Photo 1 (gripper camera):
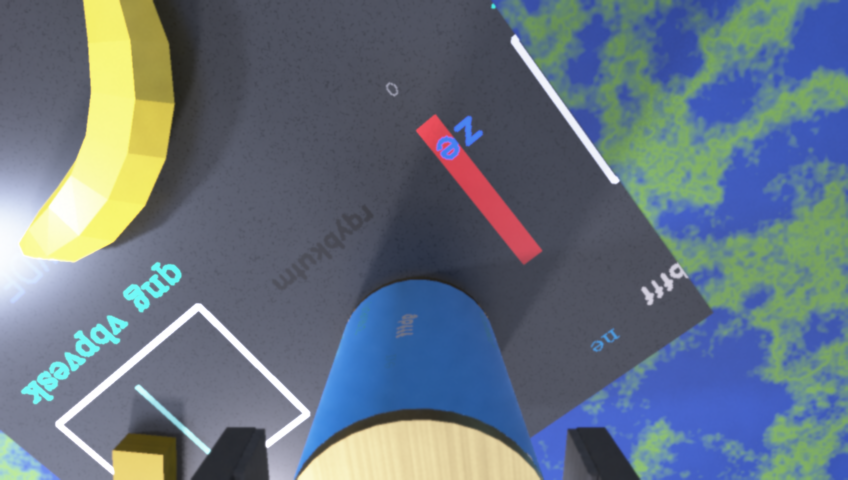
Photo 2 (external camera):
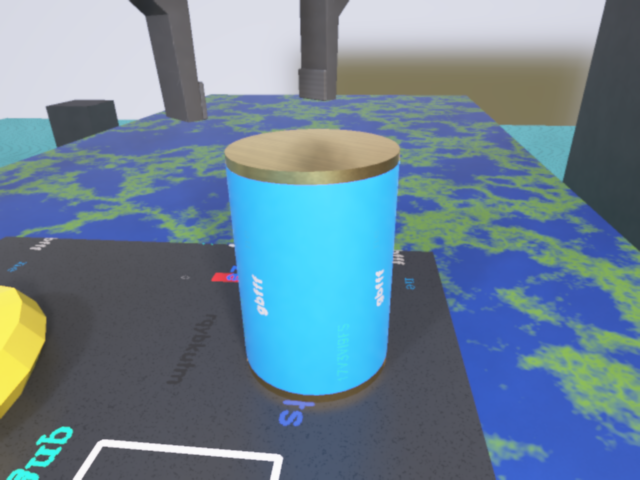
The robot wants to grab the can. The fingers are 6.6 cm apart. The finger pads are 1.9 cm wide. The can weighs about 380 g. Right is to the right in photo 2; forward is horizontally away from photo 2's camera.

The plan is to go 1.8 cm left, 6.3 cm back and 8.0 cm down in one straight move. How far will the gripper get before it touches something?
About 1.8 cm
